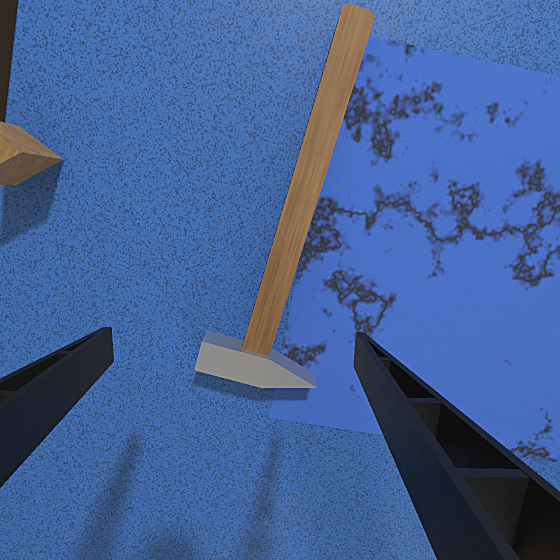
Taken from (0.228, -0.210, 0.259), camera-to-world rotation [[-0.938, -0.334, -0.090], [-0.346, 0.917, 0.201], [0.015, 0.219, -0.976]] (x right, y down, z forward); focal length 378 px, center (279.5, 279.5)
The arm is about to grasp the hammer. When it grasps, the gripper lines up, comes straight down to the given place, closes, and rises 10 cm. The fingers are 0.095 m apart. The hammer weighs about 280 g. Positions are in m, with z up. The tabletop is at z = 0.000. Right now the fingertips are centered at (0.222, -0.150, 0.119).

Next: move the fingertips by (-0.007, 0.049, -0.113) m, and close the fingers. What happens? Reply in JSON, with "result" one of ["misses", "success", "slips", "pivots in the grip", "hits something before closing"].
{"result": "success"}

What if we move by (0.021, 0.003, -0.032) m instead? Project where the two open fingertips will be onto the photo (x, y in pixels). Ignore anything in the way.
(95, 309) and (296, 314)

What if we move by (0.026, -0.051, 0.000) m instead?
(77, 194) and (342, 201)
